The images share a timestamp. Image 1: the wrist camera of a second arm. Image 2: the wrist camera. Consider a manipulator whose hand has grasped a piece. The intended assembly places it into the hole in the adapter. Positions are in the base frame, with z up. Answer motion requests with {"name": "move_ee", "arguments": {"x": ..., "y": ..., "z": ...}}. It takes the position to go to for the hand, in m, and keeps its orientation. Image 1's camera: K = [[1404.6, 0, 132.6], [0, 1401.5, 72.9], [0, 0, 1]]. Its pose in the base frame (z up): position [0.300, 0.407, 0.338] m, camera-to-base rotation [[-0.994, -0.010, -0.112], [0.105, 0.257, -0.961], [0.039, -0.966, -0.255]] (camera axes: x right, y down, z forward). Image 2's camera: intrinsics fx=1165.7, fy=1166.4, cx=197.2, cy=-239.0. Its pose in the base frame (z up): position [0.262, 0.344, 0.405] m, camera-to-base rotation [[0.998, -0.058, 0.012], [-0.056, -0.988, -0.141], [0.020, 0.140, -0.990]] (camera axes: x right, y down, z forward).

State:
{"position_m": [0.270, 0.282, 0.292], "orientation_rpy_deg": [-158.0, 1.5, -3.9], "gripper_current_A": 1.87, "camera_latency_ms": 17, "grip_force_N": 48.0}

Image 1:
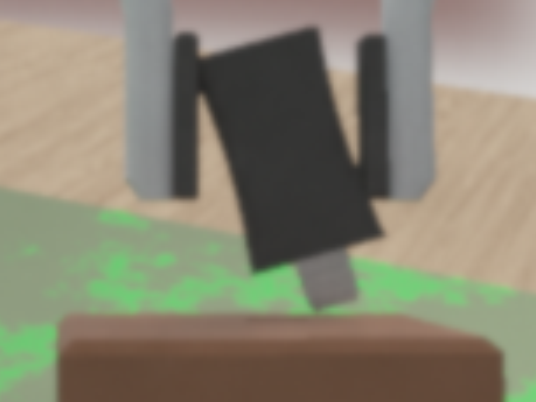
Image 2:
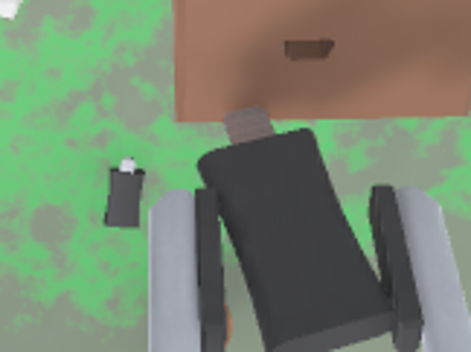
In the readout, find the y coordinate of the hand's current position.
0.282
